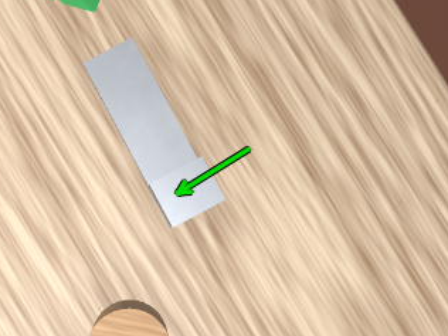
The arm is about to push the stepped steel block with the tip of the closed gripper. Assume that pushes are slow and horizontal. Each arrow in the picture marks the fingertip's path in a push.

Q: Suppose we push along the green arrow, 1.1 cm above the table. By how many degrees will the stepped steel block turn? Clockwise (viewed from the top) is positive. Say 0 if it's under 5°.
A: 41

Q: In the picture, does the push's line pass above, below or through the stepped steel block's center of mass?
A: Below it

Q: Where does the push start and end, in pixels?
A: From [248, 149] to [178, 192]
